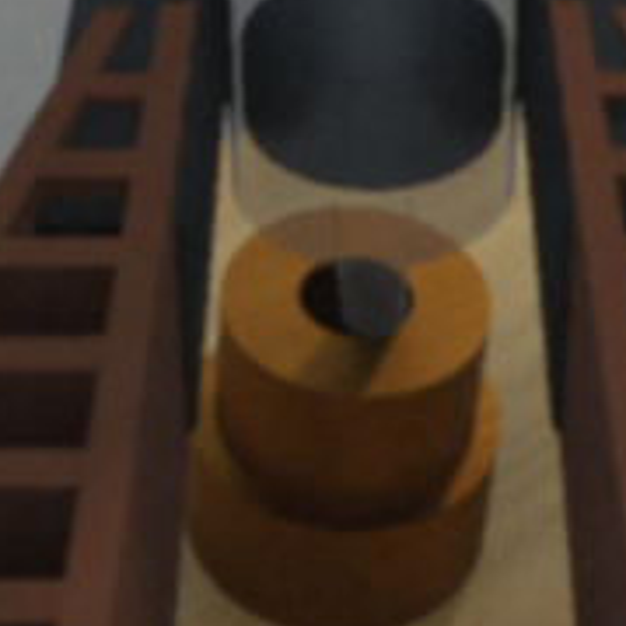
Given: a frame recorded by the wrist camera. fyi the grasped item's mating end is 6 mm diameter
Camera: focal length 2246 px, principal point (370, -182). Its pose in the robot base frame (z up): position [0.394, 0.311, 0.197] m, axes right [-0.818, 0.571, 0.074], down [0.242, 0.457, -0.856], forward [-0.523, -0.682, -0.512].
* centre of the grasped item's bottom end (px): (373, 315)
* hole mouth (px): (356, 296)
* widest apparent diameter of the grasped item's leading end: 61 px
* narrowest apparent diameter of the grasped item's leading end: 42 px
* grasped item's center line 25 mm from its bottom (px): (373, 61)
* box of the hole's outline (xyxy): [297, 256, 414, 337]
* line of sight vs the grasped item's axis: 47 degrees
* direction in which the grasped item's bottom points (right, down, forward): [0.00, 0.86, 0.51]
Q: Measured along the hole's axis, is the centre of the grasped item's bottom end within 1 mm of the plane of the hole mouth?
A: yes
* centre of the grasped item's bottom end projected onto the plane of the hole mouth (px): (373, 317)
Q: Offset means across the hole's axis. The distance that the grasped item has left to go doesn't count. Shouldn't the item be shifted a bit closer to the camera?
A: No
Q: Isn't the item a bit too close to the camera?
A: Yes
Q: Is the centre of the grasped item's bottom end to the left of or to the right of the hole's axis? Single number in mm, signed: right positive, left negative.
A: +1.5
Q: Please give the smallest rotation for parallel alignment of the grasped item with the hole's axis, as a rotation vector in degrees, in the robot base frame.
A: [-3, -4, 0]
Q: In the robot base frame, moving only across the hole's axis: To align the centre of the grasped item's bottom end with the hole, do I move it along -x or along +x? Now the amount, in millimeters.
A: -x, 0.2 mm
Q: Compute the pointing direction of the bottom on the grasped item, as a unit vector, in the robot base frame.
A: [-0.06, 0.04, -1.00]
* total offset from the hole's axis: 2.7 mm
